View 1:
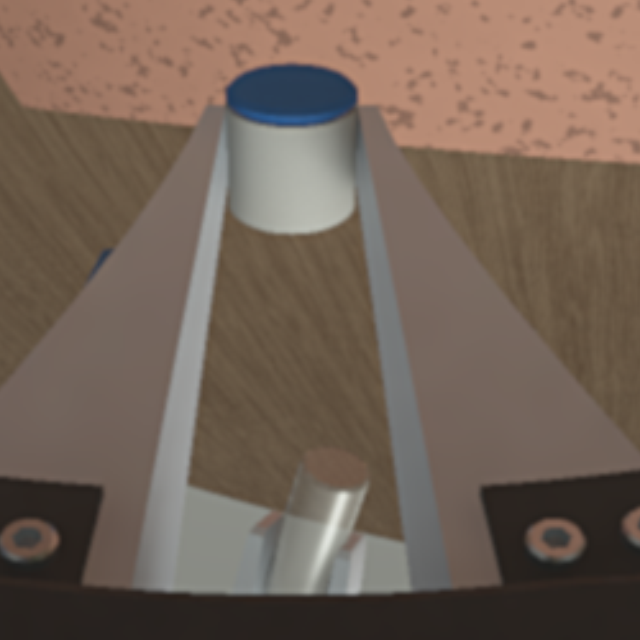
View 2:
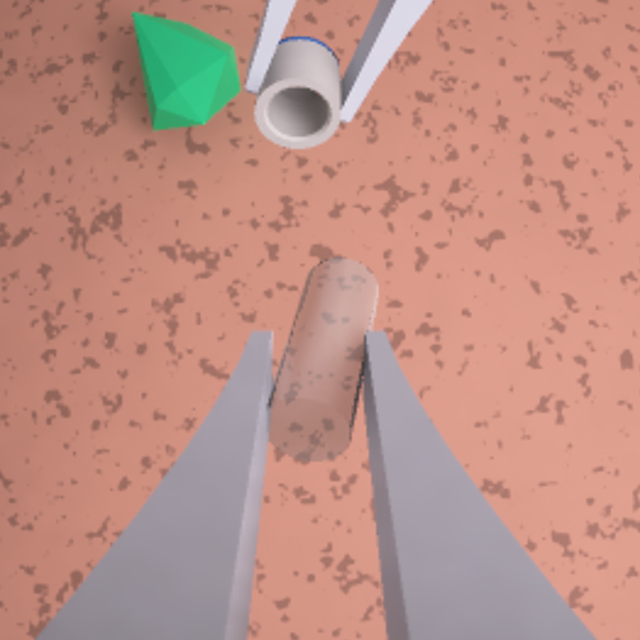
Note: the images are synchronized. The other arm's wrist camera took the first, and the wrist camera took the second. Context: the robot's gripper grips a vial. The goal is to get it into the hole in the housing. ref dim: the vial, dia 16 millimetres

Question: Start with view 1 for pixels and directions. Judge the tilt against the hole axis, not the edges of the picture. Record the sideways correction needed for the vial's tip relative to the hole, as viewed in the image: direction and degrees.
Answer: Left, 12.2°
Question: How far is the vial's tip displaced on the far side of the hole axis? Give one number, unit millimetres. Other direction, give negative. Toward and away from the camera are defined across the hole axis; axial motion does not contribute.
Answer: -5
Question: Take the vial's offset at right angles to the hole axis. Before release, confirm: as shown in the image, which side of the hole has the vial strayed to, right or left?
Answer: Right
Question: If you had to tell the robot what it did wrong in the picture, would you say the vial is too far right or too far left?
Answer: I'd say it's too far right.
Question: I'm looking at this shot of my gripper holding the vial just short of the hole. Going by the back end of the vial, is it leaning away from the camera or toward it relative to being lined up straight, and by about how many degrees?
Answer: Toward the camera, 6.5°
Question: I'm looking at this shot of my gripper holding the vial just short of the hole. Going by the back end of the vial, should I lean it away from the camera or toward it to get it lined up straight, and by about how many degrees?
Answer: Away from the camera, 6.5°
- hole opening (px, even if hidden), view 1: (291, 201)
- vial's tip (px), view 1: (336, 466)
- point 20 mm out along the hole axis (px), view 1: (291, 286)
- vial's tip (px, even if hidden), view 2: (342, 285)
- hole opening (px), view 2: (297, 114)
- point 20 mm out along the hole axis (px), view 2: (295, 158)
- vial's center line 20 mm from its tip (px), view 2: (328, 344)
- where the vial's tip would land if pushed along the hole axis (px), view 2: (339, 109)
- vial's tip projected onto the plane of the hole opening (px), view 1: (345, 215)
